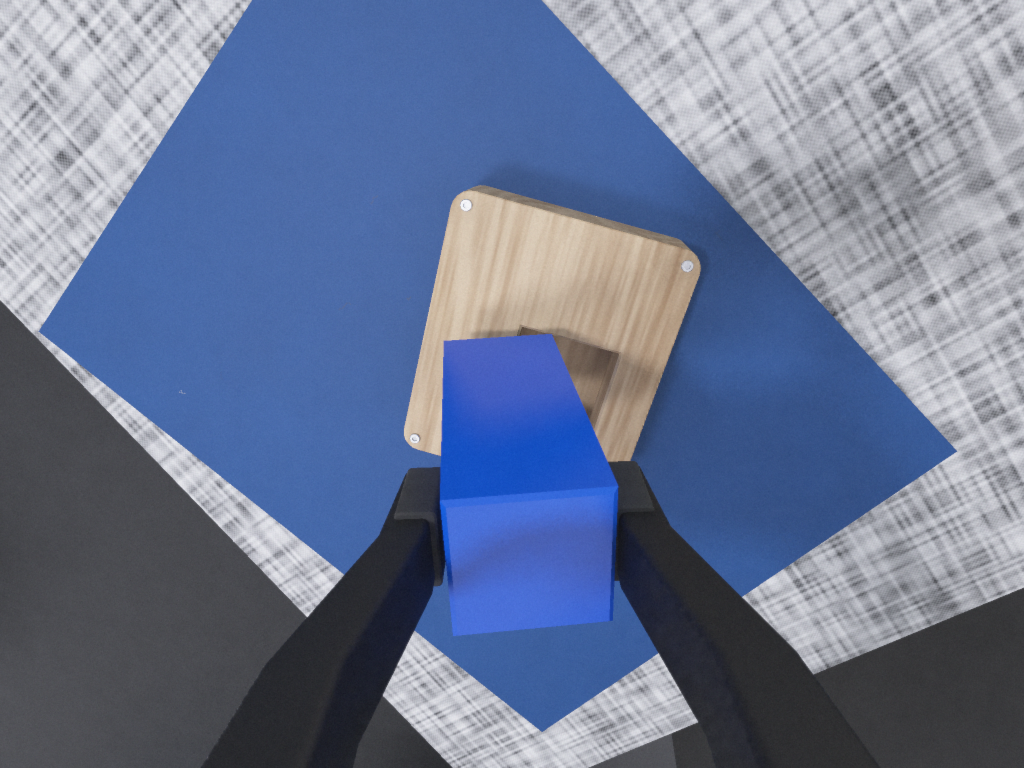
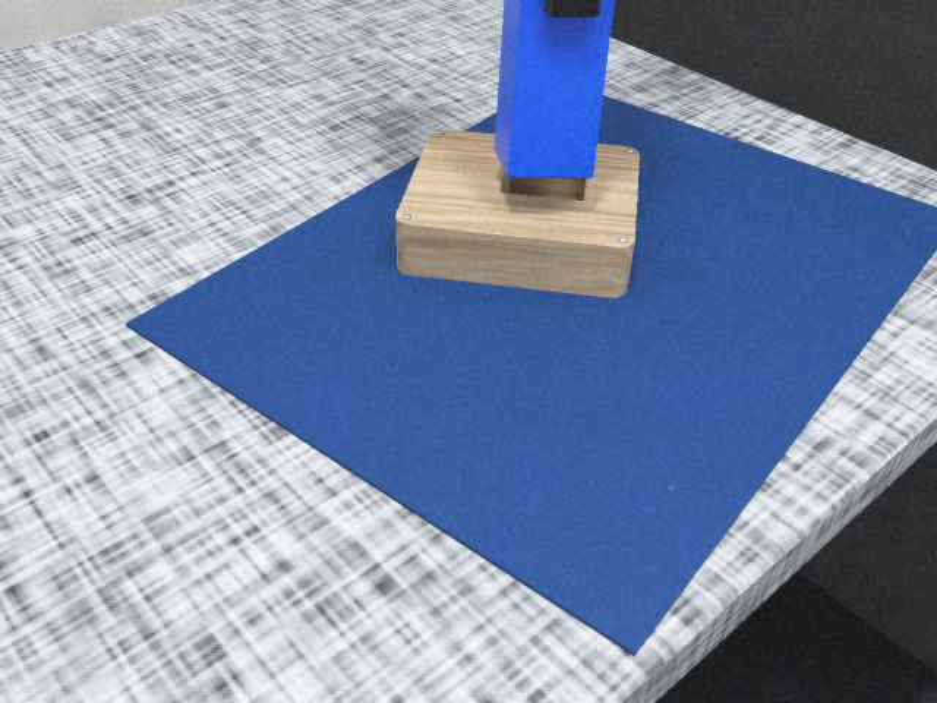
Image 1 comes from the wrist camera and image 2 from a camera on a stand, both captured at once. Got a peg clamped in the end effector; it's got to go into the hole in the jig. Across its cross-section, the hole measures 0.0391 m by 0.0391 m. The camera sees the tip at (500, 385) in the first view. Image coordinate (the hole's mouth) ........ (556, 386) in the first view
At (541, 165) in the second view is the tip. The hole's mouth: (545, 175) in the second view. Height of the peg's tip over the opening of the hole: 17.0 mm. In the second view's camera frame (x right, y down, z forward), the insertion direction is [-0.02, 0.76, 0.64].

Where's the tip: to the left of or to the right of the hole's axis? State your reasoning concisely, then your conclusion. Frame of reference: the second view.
Tip at (541, 165), hole at (545, 175)
Gap along the axis ≈ 17.0 mm
Pushed straight in, it lands at (539, 197)
Its miss has a component of 4.8 px left
Scale that way ≈ 2.09 px/mm
Offset = 4.8 / 2.09 = 2.3 mm
So: left
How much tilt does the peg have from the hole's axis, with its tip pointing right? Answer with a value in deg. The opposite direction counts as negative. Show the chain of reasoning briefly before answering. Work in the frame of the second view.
Tip at (541, 165)
50 mm back along its center line: (552, 53)
If it were straight, that would be at (549, 60)
The difference has a component of 1.7 px right
At about 2.33 px/mm, that's 1.7 / 2.33 = 0.7 mm
Its back end leans asin(0.7 / 50) = 1° that way, so its tip points left
So: -1
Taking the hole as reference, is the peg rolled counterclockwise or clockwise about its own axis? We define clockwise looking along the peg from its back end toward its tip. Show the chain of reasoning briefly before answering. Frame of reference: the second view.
Across its tip, its midline runs from (502, 164) to (580, 165)
Matched to the hole, that would run from (502, 161) to (581, 169)
So it's rolled about 16° counterclockwise
So: counterclockwise
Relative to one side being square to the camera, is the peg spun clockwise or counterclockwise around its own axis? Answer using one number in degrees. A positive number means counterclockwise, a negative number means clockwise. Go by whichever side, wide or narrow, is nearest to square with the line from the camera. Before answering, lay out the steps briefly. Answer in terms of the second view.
Across its tip, its midline runs from (502, 164) to (580, 165)
Square to the camera, that would run from (502, 162) to (581, 168)
So it's rolled about 13° counterclockwise
So: 13
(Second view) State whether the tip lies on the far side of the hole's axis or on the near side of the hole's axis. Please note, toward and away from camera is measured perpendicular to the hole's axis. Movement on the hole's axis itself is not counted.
near side
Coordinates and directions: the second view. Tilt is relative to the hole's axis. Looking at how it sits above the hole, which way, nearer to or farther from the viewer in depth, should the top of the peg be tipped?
Toward the viewer
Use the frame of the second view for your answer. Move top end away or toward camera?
toward
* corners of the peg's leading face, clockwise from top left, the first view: (447, 342), (547, 336), (548, 424), (454, 431)
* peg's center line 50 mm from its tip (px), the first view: (512, 453)
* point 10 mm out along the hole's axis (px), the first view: (555, 395)
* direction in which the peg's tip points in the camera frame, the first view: [-0.09, -0.41, 0.91]
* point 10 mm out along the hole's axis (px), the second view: (547, 156)
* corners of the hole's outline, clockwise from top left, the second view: (511, 152), (588, 159), (583, 199), (500, 191)
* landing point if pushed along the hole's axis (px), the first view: (505, 369)
